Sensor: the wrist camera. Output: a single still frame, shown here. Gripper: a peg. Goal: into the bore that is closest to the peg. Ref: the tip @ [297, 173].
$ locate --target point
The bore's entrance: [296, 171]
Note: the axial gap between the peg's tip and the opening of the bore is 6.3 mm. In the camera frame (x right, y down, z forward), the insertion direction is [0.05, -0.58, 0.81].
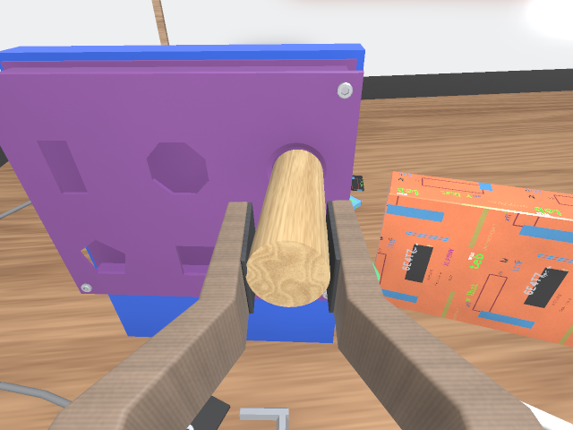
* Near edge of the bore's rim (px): [297, 148]
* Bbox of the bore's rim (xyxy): [271, 148, 321, 192]
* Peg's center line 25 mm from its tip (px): [294, 207]
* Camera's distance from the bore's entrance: 12.4 cm
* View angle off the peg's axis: 23°
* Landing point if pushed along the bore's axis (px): [298, 165]

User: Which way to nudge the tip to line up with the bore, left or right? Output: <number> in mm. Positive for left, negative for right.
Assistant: 0.4

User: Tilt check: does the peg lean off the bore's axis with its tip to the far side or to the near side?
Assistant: Far side

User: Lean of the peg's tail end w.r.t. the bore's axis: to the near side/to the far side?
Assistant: Near side

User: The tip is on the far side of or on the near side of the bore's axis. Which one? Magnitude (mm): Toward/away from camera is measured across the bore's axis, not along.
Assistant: 2.3 mm to the near side
